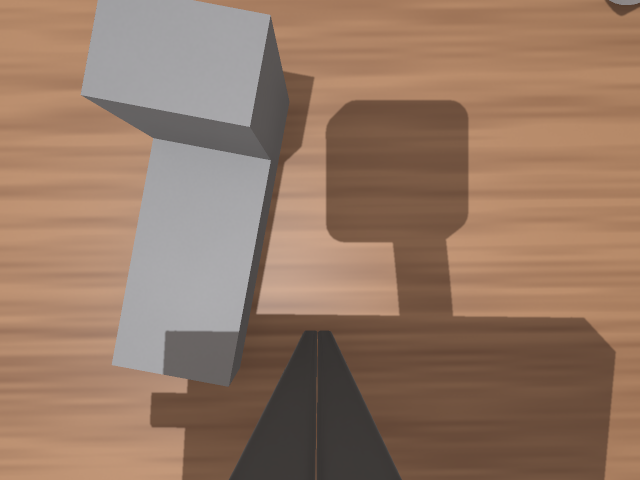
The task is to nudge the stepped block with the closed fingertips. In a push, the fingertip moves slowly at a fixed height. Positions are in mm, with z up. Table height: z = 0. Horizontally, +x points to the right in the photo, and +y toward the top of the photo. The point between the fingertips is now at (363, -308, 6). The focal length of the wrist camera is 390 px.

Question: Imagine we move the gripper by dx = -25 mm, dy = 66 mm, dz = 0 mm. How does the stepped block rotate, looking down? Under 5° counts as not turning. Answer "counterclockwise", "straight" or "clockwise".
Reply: counterclockwise

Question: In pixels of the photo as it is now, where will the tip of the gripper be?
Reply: (226, 105)
